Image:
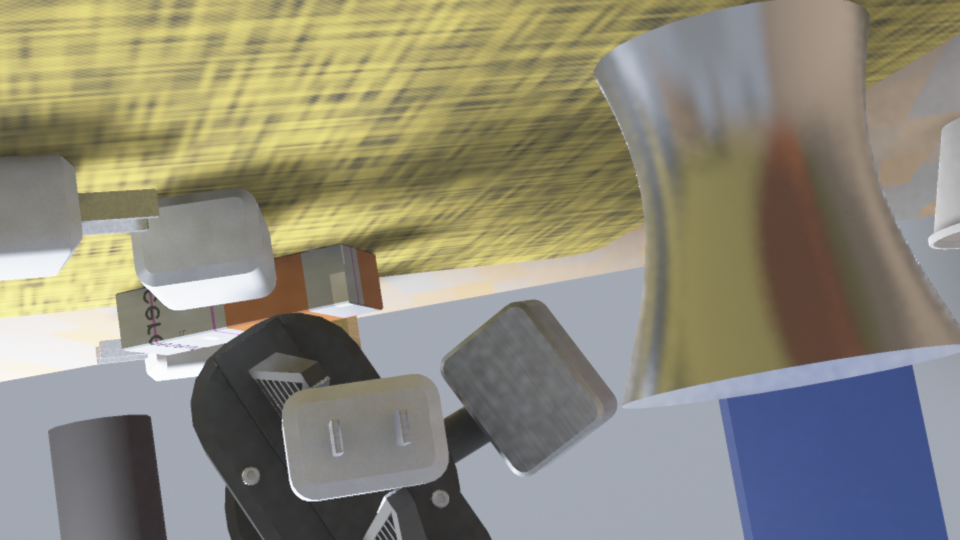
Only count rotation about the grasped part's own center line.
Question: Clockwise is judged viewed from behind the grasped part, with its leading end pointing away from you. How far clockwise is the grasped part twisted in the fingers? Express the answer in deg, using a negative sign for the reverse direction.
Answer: -25.9

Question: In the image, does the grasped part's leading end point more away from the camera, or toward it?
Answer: toward

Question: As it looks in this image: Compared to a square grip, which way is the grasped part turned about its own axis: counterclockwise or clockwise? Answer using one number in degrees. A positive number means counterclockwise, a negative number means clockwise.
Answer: -25.9

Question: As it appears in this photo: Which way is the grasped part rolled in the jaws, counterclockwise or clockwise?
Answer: clockwise
